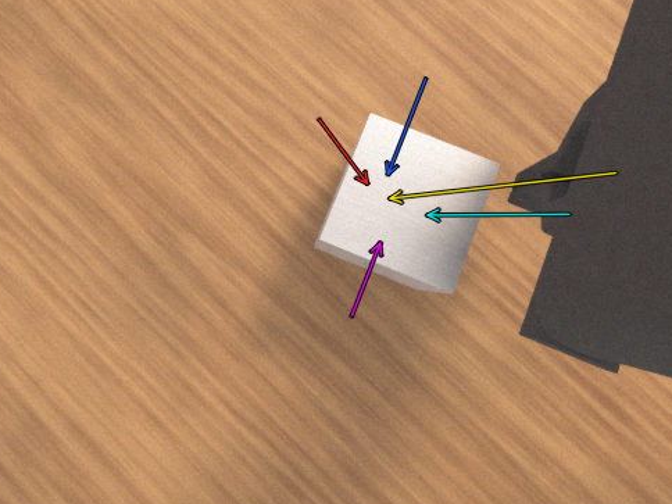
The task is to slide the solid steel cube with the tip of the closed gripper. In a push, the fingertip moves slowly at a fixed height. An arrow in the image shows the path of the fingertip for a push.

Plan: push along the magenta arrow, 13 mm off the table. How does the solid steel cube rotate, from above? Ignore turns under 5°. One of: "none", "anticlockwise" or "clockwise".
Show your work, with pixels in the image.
The push goes from (351, 316) to (380, 243).
In the image, it goes mostly up.
The center of mass is at (396, 210). Projected to the push's height, it's at (390, 213).
The push's line passes through the center of mass.
Pushing up, through the center of mass, slides it with almost no turn.
Answer: none
